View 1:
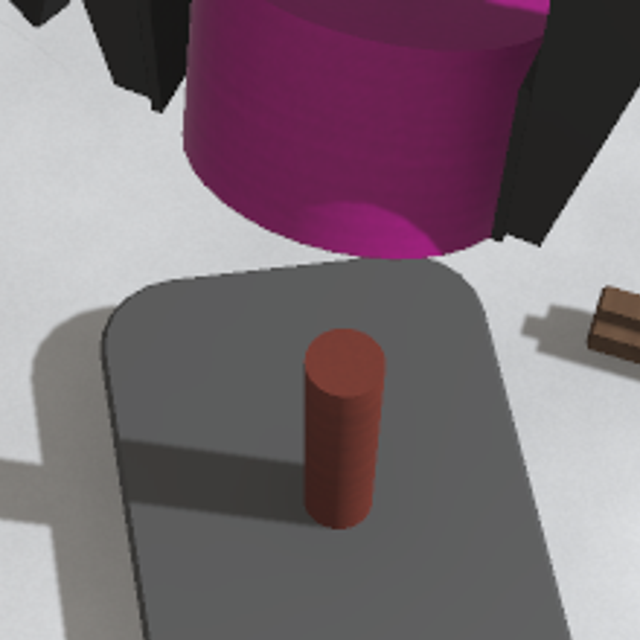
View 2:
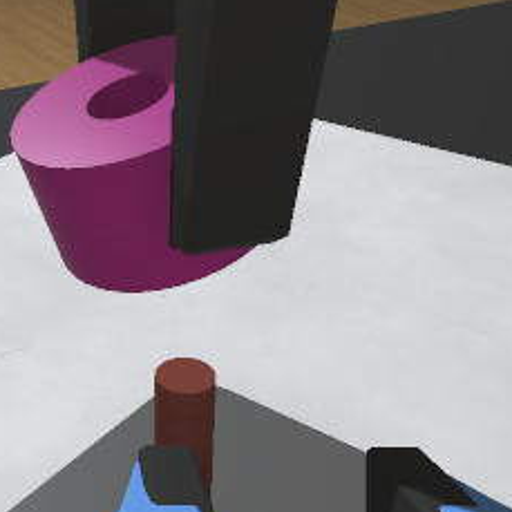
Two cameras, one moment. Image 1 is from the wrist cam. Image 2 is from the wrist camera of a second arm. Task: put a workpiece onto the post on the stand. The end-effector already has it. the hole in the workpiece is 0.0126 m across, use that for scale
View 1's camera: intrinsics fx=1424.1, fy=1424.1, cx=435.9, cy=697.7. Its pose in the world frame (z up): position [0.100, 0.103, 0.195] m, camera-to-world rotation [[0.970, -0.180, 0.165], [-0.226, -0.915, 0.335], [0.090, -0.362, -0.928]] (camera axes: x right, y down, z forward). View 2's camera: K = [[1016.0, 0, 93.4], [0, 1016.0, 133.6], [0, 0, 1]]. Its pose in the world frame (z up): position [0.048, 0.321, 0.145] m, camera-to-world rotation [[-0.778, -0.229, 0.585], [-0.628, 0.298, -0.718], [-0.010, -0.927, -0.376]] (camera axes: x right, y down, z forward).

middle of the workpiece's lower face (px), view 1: [353, 161]
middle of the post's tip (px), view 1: [345, 362]
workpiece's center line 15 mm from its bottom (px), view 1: [376, 20]
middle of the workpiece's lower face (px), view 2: [171, 215]
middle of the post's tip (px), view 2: [185, 375]
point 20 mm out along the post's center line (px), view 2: [188, 268]
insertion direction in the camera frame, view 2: [0.01, 0.93, 0.38]
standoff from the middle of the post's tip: 30.6 mm
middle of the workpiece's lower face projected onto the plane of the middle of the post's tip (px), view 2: [168, 384]
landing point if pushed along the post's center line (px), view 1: [344, 335]

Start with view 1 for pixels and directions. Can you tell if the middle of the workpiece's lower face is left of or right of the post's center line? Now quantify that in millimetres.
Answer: left, 0.3 mm

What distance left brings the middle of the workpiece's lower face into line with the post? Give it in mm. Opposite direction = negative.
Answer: -0.3

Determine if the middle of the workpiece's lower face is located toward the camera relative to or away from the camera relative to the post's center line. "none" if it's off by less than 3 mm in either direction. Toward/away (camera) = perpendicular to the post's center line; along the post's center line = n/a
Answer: away

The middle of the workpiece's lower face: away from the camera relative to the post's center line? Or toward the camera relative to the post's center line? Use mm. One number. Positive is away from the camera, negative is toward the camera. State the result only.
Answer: 4.0

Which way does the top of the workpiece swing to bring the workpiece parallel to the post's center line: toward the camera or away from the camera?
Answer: toward

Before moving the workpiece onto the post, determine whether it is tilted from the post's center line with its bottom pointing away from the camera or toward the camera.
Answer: toward

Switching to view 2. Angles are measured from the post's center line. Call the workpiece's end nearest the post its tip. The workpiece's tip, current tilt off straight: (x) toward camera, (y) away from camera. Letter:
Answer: y

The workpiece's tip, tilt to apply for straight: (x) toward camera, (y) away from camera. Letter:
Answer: x

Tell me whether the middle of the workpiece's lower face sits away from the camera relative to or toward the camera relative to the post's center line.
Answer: toward
